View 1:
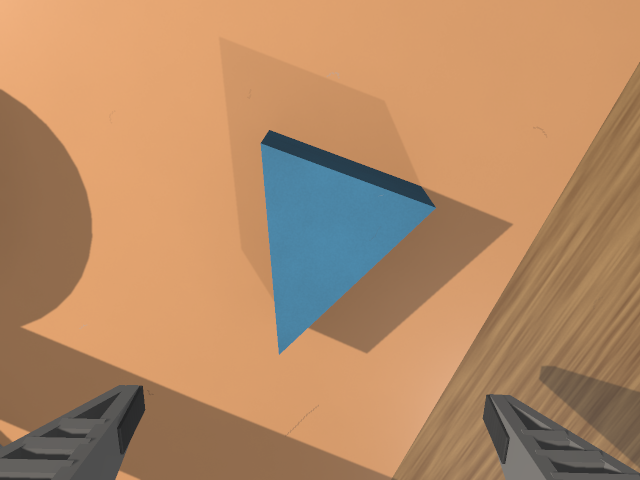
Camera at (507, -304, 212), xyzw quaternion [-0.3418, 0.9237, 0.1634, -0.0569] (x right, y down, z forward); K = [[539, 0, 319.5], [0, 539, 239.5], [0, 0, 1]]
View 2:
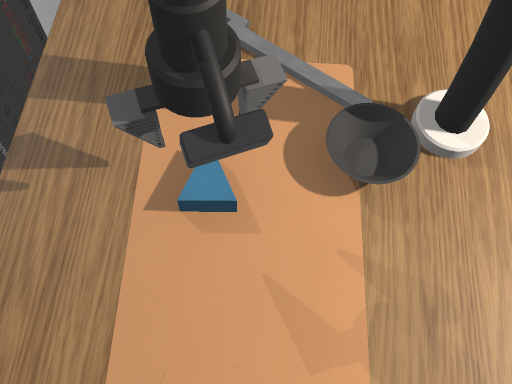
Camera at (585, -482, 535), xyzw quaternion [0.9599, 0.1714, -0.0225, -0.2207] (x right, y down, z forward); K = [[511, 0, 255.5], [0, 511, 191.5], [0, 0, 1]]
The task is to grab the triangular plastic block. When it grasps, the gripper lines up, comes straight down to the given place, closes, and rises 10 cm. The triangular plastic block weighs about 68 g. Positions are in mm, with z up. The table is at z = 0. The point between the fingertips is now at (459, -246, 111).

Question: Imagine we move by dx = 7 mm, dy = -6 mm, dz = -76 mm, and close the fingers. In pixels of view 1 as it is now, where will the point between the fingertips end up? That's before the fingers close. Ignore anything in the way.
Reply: (314, 244)

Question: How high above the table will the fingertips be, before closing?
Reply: 35 mm

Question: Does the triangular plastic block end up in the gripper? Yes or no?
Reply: No

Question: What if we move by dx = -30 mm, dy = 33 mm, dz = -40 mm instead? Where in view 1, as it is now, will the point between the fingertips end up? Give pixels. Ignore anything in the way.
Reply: (319, 440)

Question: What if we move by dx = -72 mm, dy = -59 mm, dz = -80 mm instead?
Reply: (574, 270)

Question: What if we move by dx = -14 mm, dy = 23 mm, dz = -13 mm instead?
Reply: (299, 455)

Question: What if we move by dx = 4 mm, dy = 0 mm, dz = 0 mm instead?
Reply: (302, 393)

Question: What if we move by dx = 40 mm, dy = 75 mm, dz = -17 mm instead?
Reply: (26, 456)

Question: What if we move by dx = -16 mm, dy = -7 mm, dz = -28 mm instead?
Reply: (377, 352)

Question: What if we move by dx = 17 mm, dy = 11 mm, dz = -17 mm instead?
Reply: (235, 350)
